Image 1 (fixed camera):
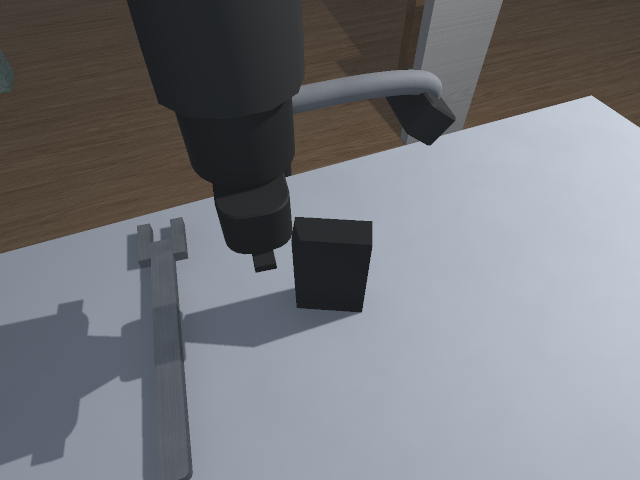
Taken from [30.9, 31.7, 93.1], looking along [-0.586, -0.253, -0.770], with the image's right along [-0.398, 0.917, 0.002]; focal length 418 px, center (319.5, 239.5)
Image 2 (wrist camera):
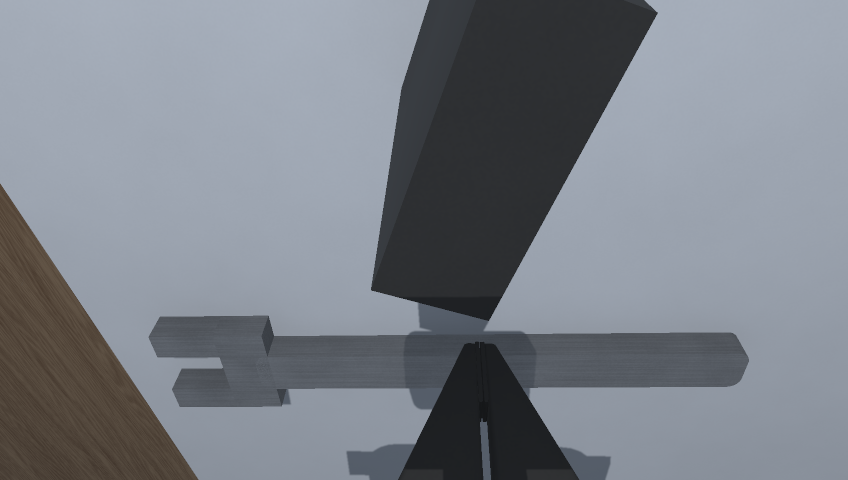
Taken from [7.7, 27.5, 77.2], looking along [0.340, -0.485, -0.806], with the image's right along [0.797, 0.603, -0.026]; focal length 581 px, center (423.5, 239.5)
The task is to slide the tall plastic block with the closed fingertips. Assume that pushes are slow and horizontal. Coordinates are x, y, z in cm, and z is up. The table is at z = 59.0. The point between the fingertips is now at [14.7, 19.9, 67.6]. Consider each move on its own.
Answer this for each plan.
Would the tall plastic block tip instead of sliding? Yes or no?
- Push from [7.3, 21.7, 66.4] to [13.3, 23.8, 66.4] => Yes
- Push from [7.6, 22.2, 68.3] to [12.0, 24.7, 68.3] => Yes
